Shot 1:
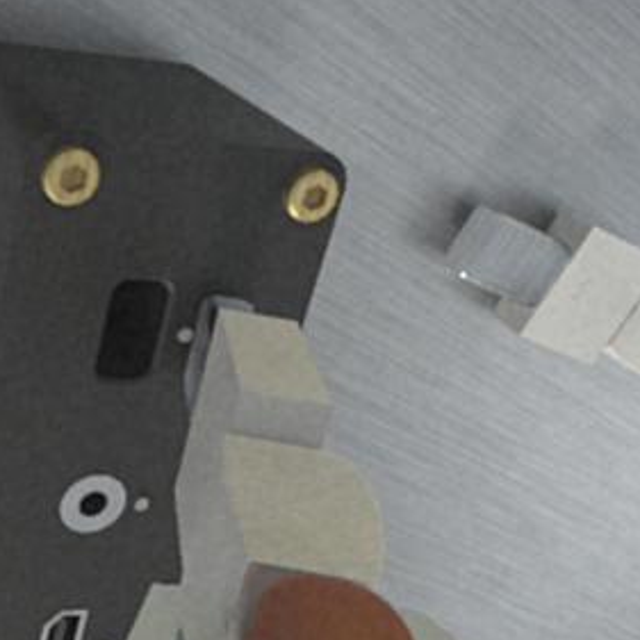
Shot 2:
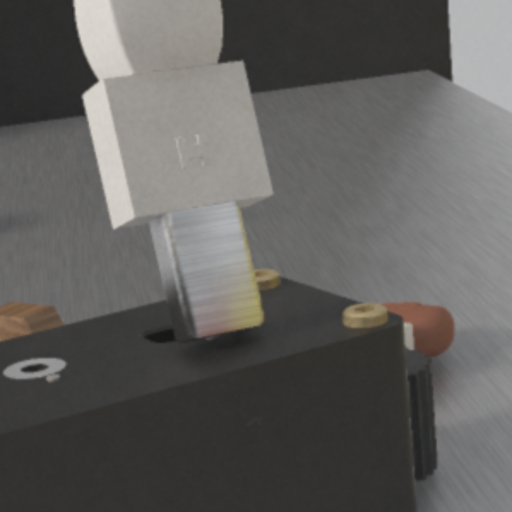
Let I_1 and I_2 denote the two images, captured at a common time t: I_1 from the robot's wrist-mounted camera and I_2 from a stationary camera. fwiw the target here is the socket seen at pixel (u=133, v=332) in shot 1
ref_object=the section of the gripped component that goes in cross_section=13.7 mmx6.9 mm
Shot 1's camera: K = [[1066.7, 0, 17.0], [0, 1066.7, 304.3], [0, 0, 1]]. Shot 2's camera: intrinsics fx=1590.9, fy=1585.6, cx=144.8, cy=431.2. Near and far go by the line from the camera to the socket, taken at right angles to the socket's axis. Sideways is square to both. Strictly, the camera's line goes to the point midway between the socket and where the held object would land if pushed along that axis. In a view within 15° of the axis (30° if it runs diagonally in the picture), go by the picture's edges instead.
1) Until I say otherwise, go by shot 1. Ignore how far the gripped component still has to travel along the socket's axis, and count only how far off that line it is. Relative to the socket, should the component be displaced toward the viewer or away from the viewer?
Toward the viewer

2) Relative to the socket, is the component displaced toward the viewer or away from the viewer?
Away from the viewer

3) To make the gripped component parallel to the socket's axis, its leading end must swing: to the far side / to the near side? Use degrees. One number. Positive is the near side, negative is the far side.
17

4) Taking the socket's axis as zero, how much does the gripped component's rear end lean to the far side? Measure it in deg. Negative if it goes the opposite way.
-17

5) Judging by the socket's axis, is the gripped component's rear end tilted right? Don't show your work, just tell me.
no

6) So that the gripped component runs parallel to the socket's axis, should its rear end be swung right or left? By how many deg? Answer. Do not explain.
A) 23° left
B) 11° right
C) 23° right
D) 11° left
B
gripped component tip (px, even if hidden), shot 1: (218, 343)
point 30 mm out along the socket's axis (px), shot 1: (231, 463)
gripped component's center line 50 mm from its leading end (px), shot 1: (269, 561)
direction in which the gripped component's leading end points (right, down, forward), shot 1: [0.08, -0.36, 0.93]
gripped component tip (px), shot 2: (221, 334)
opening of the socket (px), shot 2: (190, 327)
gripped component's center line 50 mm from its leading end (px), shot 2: (149, 19)
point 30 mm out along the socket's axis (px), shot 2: (168, 143)
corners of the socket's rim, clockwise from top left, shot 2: (138, 333), (218, 312), (242, 322), (160, 343)
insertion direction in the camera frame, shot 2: [0.12, 0.93, 0.34]
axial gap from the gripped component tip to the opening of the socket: 1.5 mm
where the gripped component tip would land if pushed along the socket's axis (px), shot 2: (222, 343)
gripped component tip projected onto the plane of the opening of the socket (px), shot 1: (213, 338)

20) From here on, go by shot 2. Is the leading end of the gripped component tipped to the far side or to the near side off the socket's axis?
near side

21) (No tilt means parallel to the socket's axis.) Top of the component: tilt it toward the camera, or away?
Toward
